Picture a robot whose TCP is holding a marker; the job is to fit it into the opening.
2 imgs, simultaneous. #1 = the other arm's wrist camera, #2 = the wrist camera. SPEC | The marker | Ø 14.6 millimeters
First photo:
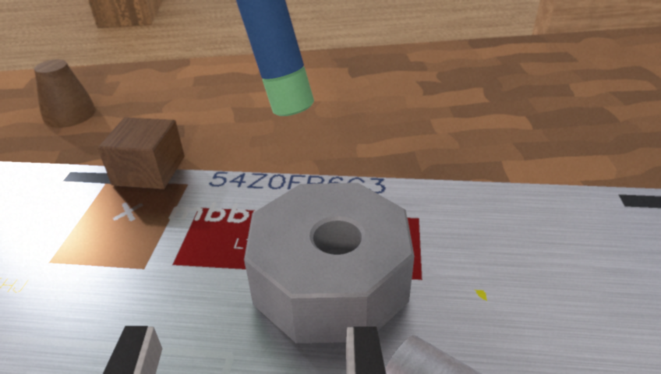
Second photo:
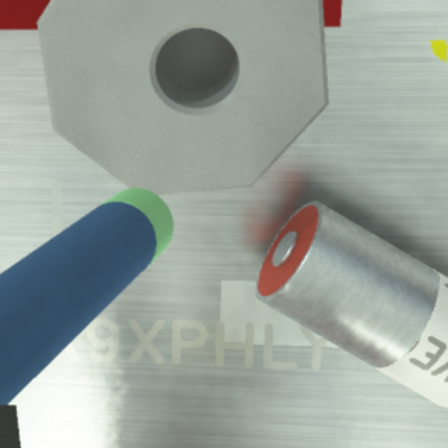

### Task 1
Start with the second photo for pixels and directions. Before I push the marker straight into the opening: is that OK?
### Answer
Not yet. Swing the marker's tail end 14° right and 9° away from the camera, pivoting on its leading end. Shift the marker 11.9 mm right and 13.0 mm towards the camera. Then slide it straight in.
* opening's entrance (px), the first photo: (337, 234)
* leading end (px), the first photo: (294, 108)
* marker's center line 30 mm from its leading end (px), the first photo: (267, 20)
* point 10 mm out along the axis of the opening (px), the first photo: (336, 217)
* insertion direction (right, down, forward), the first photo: [0.03, 0.78, 0.62]
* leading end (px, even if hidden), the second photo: (139, 222)
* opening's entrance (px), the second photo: (197, 70)
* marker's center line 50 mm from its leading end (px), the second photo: (47, 298)
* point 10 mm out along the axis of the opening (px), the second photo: (197, 80)
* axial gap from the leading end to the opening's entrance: 70.6 mm
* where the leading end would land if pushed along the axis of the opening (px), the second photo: (150, 116)
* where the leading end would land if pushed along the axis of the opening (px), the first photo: (306, 253)
